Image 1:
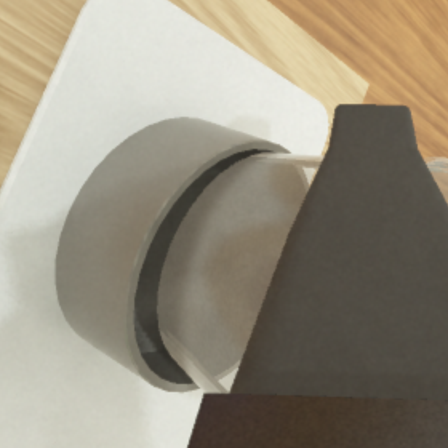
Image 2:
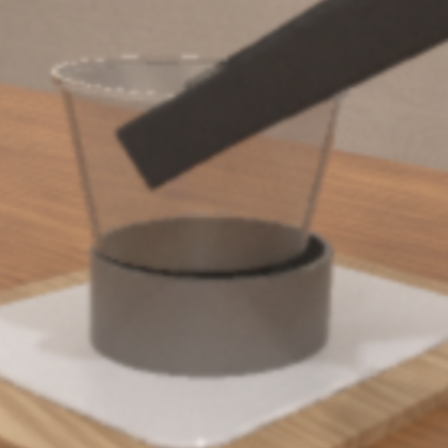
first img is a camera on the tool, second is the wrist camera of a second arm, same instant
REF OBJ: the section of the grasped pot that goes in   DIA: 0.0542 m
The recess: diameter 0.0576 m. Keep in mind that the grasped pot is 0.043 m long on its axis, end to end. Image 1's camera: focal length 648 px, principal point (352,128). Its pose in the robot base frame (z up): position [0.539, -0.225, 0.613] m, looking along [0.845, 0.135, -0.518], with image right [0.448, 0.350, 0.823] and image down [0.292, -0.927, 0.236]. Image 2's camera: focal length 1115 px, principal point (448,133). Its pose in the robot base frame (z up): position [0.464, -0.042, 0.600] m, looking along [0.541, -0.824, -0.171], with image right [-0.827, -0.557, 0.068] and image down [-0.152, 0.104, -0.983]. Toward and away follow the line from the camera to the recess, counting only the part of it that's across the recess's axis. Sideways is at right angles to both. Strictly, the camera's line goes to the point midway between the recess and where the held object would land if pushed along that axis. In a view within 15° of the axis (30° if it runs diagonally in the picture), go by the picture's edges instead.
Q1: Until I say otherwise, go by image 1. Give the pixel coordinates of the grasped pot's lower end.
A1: (247,260)
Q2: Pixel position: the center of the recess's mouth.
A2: (234,265)
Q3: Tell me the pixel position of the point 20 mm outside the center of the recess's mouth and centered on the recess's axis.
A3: (299,297)
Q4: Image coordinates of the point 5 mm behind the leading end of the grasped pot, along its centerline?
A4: (262,268)
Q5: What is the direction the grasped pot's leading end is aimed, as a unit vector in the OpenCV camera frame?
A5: [-0.82, -0.24, 0.52]
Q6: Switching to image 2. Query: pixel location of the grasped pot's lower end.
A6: (201,240)
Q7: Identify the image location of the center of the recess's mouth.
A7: (214,244)
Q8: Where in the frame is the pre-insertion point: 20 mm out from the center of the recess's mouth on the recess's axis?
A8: (217,169)
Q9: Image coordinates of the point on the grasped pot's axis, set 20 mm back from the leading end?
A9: (204,165)
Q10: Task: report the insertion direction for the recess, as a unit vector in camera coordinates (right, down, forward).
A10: [-0.07, 0.98, 0.17]
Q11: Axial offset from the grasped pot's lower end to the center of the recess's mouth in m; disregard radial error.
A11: 0.0010 m
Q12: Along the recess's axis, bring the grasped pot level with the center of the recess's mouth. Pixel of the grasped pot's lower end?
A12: (201,244)
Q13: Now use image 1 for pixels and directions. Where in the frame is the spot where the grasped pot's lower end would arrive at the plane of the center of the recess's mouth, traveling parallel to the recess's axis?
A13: (243,259)
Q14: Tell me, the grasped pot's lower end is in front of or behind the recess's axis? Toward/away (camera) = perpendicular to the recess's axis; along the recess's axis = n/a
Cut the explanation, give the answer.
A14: behind
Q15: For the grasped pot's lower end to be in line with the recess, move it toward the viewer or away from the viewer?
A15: toward
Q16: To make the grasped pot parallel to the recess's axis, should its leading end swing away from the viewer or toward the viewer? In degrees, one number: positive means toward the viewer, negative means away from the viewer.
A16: 0
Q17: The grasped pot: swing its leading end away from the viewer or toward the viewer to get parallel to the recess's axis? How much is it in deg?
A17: 0°
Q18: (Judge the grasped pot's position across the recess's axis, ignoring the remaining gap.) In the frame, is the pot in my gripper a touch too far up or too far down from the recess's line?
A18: up
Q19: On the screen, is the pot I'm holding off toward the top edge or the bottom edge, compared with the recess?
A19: top
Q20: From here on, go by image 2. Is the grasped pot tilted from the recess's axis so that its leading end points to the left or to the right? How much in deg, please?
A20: 0°
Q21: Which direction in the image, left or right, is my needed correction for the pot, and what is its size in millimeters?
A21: Right, 3.3 mm
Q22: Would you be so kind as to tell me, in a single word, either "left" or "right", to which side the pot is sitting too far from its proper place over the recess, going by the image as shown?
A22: left
